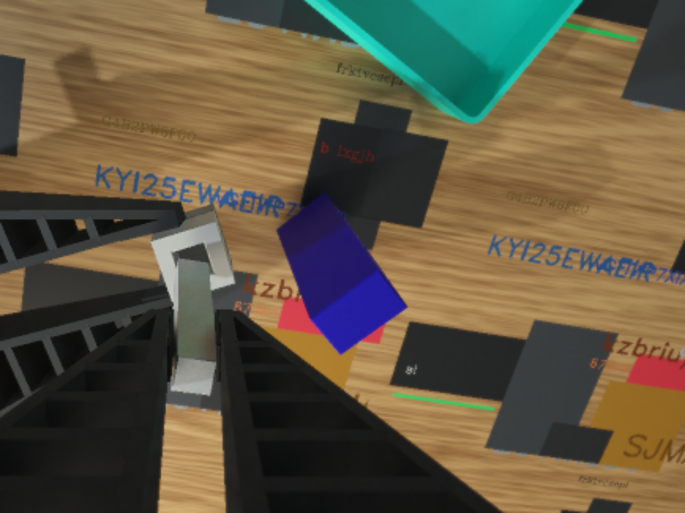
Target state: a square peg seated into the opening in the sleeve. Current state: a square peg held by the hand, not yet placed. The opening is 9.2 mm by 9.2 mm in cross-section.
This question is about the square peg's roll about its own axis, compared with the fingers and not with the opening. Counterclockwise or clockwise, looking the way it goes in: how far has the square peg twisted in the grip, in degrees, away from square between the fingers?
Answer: clockwise, 9 degrees
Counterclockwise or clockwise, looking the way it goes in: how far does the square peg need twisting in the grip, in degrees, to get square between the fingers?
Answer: counterclockwise, 9 degrees
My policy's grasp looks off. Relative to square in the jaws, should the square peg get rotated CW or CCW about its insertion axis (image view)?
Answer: CCW
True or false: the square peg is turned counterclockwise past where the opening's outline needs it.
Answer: False
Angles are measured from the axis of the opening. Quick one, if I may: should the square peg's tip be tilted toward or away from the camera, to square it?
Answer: Away
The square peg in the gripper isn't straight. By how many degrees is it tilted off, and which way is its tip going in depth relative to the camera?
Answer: 4°, tip toward the camera
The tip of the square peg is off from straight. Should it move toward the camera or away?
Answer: away
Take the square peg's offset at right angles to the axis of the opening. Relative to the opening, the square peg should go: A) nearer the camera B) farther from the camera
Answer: A
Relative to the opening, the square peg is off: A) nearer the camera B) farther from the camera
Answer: B
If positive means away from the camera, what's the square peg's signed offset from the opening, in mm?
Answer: +2 mm
